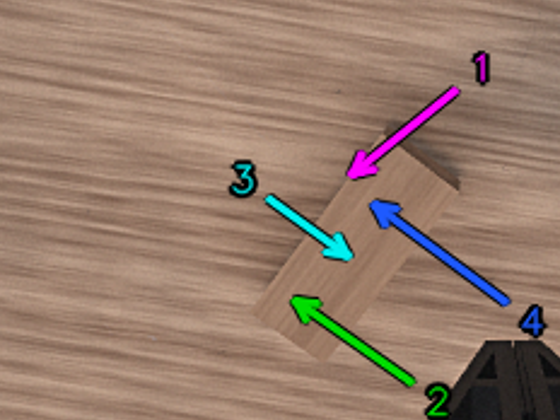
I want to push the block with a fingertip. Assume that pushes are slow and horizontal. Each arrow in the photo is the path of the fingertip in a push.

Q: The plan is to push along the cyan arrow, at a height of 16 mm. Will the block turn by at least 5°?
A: Yes
